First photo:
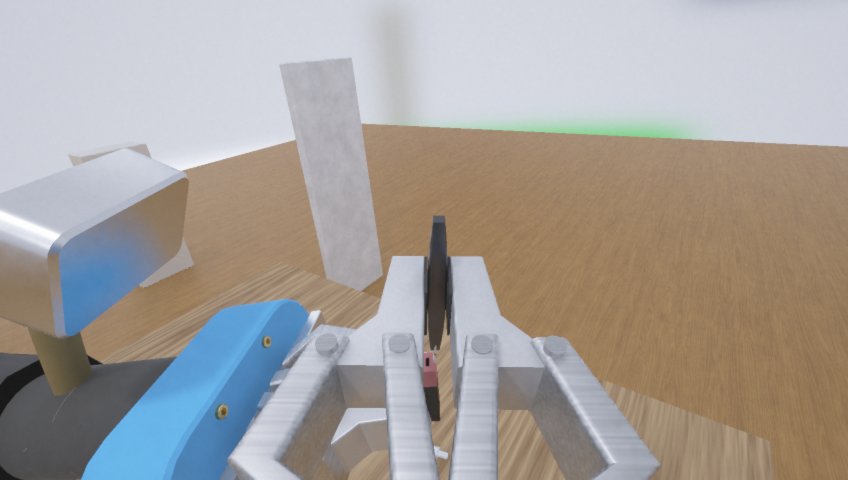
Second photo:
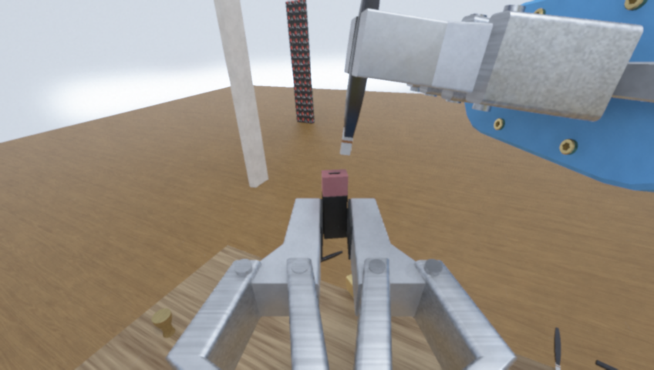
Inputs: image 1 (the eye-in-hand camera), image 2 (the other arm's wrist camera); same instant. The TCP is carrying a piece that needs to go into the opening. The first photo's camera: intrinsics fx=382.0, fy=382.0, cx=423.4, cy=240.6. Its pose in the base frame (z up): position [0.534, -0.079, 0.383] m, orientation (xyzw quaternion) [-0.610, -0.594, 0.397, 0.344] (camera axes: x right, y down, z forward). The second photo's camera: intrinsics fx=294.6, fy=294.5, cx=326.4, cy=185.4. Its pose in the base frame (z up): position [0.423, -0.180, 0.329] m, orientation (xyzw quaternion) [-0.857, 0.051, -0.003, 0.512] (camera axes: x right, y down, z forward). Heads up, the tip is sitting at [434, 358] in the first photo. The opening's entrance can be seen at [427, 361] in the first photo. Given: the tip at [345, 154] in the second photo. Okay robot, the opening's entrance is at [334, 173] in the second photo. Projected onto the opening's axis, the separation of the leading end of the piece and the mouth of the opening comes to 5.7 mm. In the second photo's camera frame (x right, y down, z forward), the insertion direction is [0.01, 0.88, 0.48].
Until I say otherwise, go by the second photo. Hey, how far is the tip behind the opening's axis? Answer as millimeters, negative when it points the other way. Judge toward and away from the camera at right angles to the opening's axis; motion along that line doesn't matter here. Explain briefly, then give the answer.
The second photo: tip at [345, 154], opening at [334, 173]
The first photo: tip at [434, 358], opening at [427, 361]
Let g be the gap along the axis, d the offset away from the second photo's camera, and s the offset to the right in the second photo
s ≈ 3.7 mm
In the second photo it looks 6.6 mm out along the axis: 0.9 g + 0.44 d - 0.01 s = 6.6
In the first photo it looks 2.5 mm across the axis (right is positive): 0.98 d - 0.22 s = 2.5
Solving: g = 5.7 mm, d = 3.4 mm
=> 3.4
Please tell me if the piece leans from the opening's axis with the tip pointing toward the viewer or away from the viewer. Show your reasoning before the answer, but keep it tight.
If it were straight, the piece would be seen about 68° from end-on
It's seen about 74° from end-on
Its tail end leans 74 - 68 = 6° away from the viewer, so its tip points toward the viewer
=> toward
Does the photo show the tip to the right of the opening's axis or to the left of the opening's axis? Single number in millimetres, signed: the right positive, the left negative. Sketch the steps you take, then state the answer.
Tip at [345, 154], opening at [334, 173]
Gap along the axis ≈ 5.7 mm
Pushed straight in, it lands at [344, 169]
Its miss has a component of 10.4 px to the right
Scale that way ≈ 2.82 px/mm
Offset = 10.4 / 2.82 = 3.7 mm
=> 3.7
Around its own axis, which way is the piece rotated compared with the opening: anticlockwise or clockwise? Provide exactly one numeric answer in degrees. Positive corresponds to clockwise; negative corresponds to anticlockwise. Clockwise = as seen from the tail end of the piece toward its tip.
0
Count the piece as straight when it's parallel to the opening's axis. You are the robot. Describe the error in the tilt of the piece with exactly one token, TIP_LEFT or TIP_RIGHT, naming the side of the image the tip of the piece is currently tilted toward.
TIP_LEFT
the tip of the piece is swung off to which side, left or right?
left
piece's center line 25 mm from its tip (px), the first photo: [436, 307]
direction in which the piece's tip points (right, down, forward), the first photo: [0.00, 0.79, 0.61]
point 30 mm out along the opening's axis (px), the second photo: [334, 83]
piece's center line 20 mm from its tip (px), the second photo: [354, 95]
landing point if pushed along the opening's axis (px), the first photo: [435, 370]
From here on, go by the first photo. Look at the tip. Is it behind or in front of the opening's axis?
in front
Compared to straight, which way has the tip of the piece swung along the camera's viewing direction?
Away from the camera
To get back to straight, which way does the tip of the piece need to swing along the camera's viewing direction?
Toward the camera
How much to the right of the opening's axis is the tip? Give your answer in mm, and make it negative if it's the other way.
2.6
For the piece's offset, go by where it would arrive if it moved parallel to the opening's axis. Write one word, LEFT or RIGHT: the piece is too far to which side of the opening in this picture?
RIGHT
